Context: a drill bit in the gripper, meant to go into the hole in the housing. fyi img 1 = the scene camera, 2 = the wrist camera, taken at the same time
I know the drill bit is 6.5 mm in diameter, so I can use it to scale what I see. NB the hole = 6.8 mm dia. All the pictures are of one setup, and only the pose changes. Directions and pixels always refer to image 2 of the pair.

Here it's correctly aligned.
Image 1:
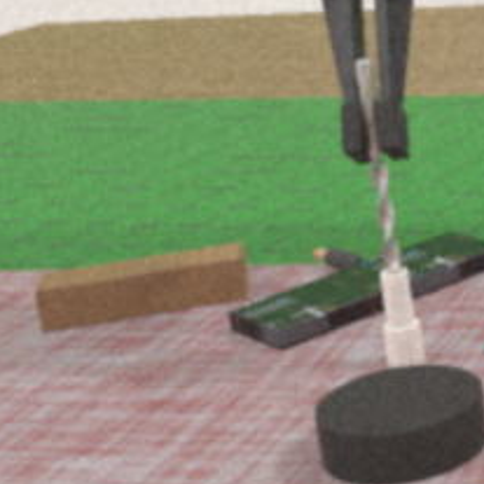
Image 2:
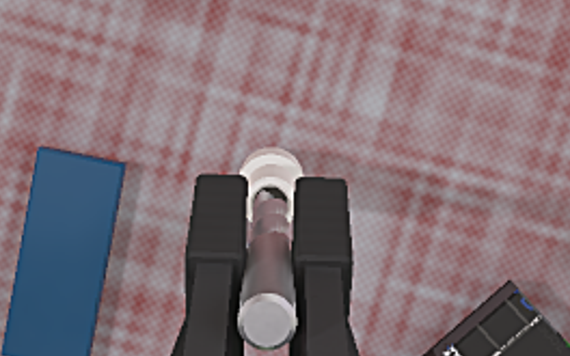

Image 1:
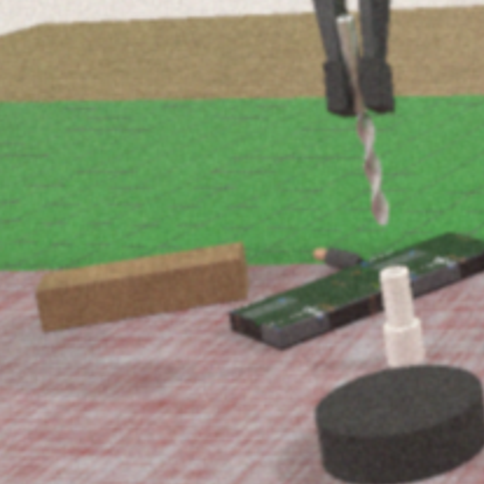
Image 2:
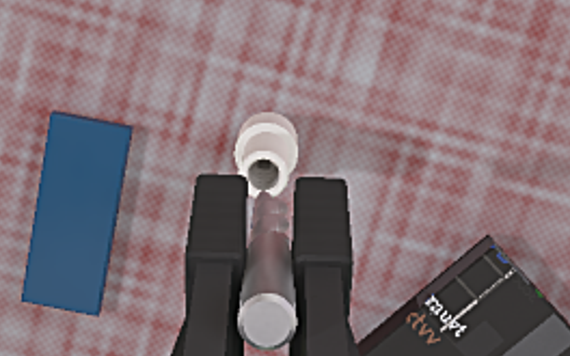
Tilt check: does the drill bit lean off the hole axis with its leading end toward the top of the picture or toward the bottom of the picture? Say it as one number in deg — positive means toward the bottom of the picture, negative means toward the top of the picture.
6

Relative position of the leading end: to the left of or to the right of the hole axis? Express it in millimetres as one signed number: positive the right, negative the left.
1.9

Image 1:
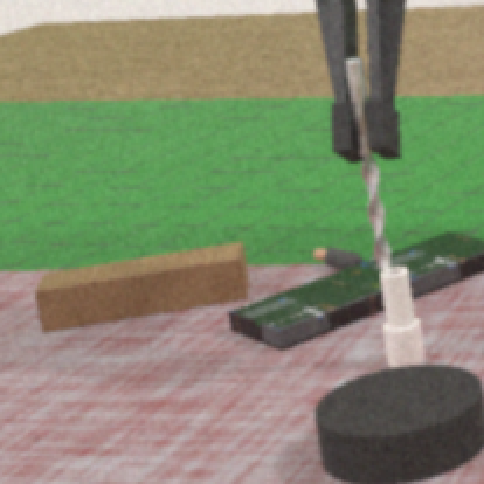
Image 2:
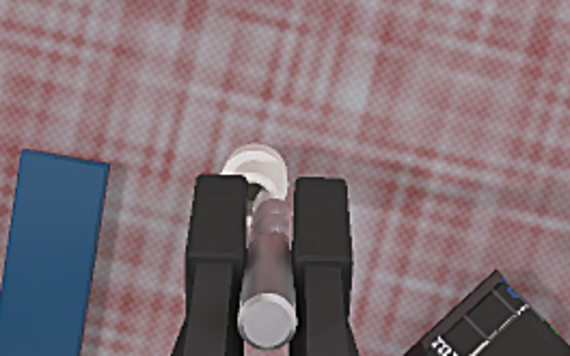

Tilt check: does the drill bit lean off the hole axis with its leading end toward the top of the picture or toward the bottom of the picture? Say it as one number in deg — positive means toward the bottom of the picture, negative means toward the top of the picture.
0

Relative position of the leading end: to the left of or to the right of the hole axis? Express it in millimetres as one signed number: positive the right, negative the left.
3.7

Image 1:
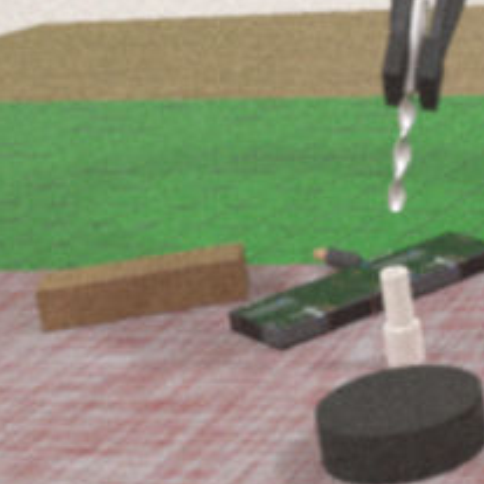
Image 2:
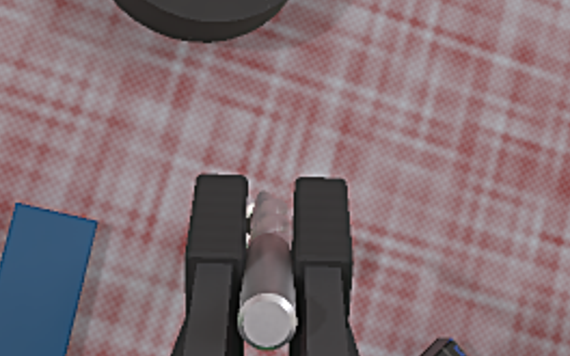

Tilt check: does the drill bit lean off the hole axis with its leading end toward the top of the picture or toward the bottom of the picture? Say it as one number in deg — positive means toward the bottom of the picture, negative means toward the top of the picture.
-17

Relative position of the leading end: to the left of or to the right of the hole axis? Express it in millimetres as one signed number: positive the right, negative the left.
-3.9

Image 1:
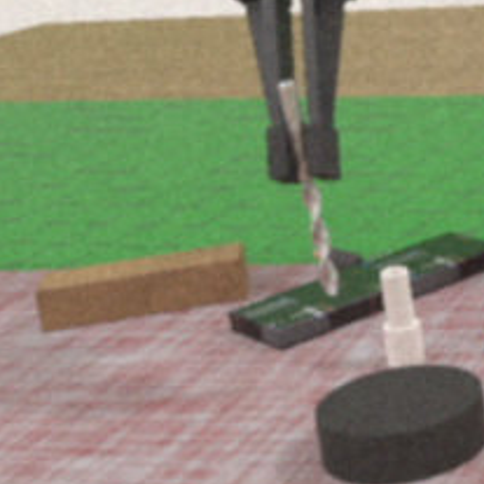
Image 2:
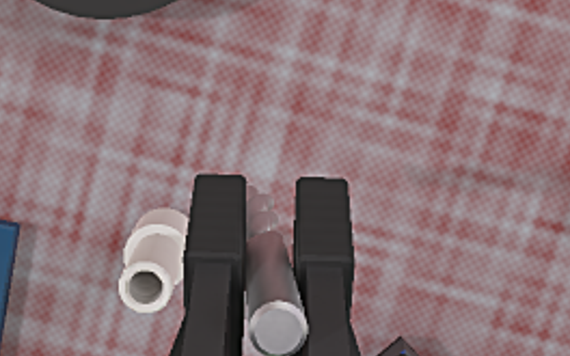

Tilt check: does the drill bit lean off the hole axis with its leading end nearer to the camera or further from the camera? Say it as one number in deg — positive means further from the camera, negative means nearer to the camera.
3

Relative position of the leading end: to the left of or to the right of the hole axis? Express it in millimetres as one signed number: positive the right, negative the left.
16.2

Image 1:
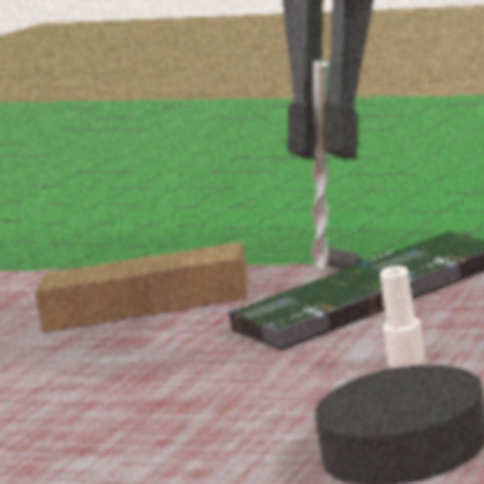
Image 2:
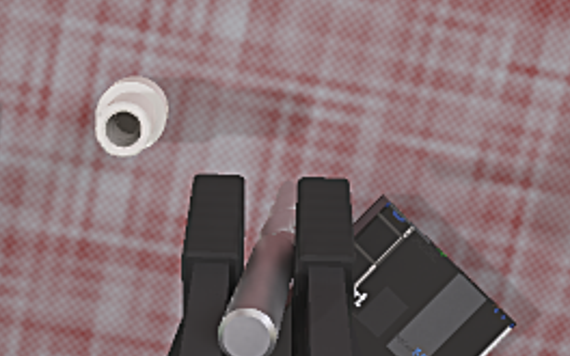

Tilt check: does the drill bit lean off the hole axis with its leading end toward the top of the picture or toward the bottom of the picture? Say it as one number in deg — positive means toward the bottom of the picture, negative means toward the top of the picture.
0

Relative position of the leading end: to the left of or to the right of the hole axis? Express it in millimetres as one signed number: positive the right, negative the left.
32.0
